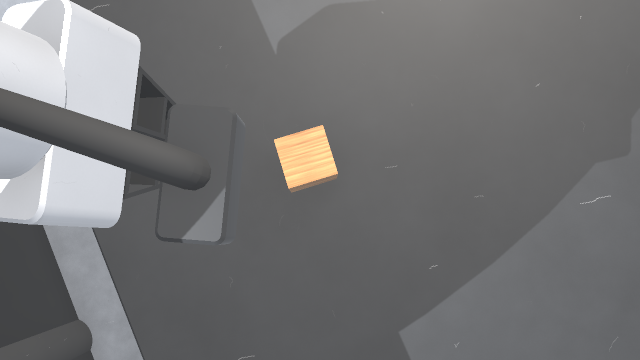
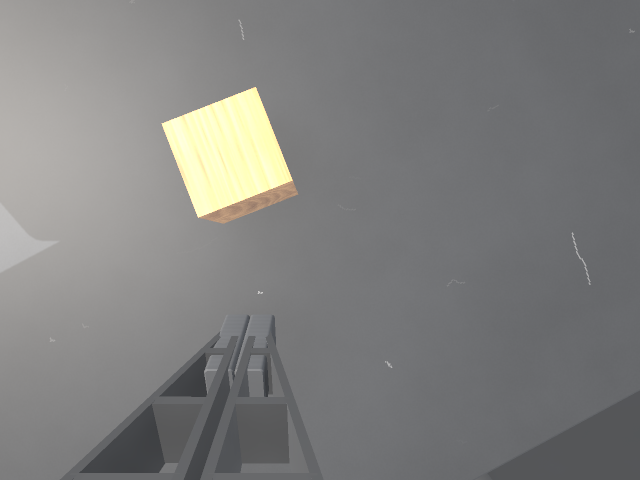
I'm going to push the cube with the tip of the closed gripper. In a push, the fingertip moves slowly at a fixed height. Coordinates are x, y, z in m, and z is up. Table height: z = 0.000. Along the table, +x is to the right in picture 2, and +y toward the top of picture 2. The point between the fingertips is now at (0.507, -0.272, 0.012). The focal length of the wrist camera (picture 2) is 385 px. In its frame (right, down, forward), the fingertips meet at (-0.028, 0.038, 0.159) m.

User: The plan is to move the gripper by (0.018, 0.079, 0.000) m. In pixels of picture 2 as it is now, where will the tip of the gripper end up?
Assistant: (294, 142)

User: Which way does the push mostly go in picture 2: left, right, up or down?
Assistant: up

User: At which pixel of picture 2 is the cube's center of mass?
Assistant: (237, 163)

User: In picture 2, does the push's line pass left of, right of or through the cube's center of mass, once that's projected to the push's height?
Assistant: Right of it

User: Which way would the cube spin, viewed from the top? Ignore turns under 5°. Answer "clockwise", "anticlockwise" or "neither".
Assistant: anticlockwise

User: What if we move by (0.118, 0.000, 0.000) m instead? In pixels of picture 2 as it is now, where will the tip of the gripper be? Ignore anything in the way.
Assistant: (536, 331)
